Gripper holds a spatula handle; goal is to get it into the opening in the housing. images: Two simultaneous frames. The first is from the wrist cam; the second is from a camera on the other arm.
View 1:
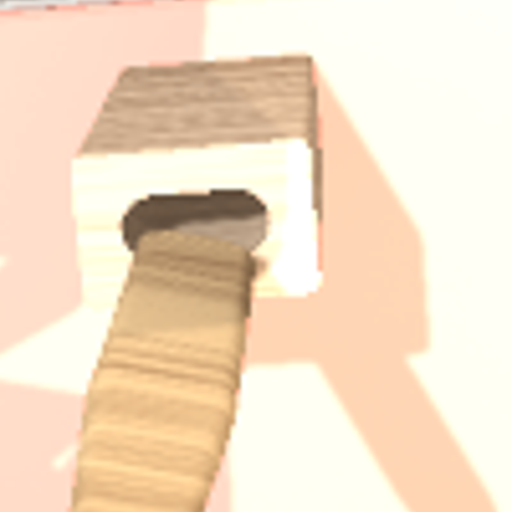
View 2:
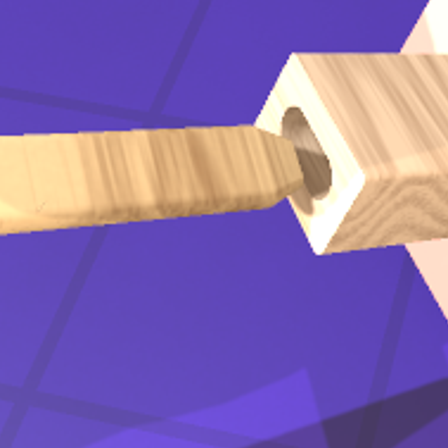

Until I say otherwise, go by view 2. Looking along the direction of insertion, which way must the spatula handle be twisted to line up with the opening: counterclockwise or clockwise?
counterclockwise
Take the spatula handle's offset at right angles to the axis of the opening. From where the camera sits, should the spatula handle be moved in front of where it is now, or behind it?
in front
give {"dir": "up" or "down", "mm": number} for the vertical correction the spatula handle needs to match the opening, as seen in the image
{"dir": "up", "mm": 1.0}
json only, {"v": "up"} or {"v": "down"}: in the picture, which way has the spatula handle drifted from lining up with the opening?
{"v": "down"}
